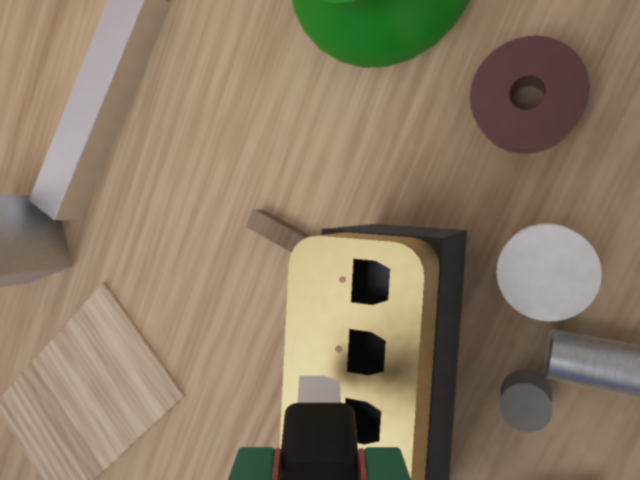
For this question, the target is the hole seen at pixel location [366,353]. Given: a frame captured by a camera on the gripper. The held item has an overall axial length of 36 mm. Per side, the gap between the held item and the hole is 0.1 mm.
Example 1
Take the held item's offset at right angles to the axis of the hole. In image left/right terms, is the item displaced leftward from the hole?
Yes

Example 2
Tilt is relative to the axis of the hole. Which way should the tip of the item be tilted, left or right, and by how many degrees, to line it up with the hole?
Right, 21 degrees

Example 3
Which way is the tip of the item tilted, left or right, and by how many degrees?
Left, 21 degrees

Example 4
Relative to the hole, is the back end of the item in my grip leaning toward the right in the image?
Yes

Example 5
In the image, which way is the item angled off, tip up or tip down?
Tip up

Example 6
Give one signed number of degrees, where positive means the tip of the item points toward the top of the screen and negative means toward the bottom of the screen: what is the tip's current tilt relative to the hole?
15

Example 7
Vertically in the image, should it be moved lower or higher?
Higher

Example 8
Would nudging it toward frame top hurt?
No

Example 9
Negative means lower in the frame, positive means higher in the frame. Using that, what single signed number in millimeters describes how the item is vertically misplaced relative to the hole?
-9.0 mm
